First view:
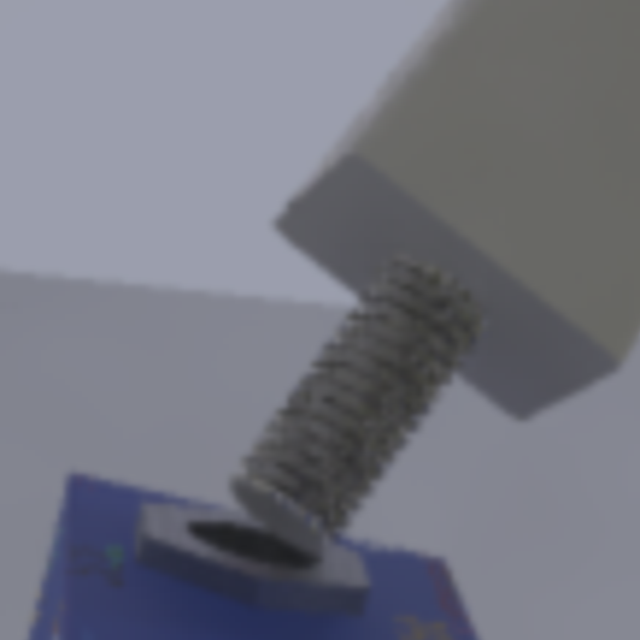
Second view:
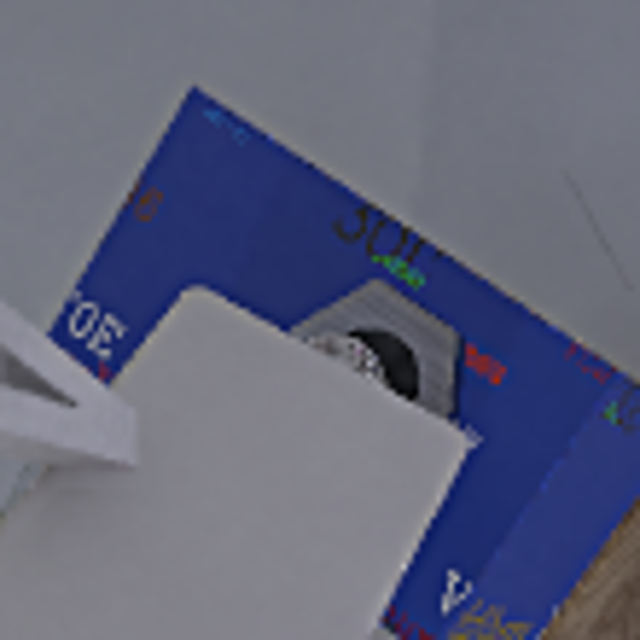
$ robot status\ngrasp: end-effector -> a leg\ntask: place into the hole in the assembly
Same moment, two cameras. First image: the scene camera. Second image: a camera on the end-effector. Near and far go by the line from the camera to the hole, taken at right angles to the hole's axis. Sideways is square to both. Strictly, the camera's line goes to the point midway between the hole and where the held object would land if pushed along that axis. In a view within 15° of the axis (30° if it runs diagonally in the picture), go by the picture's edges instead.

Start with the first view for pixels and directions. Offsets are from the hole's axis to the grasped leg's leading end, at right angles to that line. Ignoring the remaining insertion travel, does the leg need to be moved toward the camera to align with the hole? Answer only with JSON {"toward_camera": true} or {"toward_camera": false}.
{"toward_camera": false}
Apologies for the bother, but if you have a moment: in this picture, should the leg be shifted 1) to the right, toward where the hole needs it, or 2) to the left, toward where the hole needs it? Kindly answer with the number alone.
2
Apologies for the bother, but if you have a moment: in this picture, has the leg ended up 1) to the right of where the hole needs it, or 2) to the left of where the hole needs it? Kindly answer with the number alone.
1
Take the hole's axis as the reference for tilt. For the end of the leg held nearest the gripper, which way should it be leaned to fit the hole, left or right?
left
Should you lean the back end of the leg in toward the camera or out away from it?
toward
